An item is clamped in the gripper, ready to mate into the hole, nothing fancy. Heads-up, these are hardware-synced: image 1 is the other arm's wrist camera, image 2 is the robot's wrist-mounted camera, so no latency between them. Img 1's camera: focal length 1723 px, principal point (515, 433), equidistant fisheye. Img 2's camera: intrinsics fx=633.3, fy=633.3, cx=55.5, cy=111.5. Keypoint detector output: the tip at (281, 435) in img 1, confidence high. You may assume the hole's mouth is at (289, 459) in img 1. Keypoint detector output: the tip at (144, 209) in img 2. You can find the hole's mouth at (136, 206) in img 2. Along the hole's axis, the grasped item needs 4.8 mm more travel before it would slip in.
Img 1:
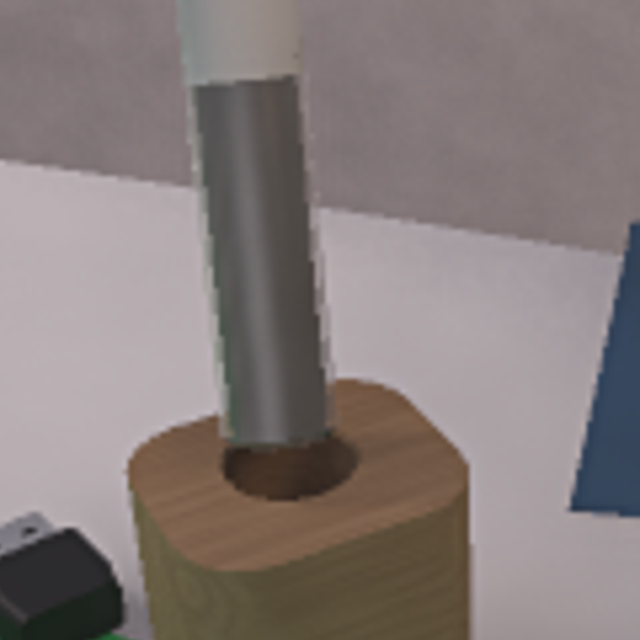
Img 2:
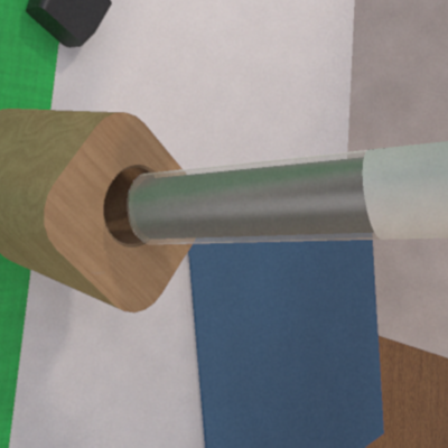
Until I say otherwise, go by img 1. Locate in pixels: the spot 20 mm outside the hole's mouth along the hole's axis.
(278, 330)
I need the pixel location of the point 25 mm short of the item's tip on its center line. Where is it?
(261, 246)
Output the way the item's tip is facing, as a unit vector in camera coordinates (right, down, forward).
[0.07, 0.97, 0.24]
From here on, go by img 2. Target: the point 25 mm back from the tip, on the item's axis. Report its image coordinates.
(255, 201)
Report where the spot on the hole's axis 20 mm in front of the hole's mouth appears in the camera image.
(201, 220)
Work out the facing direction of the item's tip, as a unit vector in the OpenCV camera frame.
[-0.77, 0.15, 0.62]
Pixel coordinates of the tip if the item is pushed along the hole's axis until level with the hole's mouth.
(130, 205)
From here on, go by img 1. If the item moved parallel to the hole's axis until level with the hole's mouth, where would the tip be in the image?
(283, 466)
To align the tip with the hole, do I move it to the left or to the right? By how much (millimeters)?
0.9 mm right
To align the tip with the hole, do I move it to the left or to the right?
right
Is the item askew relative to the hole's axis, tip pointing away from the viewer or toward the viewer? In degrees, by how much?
20° toward
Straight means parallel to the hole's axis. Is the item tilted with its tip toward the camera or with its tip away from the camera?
It's tilted 20° with its tip toward the camera.
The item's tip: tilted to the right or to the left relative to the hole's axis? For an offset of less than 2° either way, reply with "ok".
ok
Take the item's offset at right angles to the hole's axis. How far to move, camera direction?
1.4 mm away from the camera.
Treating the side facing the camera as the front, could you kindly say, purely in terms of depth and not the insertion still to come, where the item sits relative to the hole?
In front of it
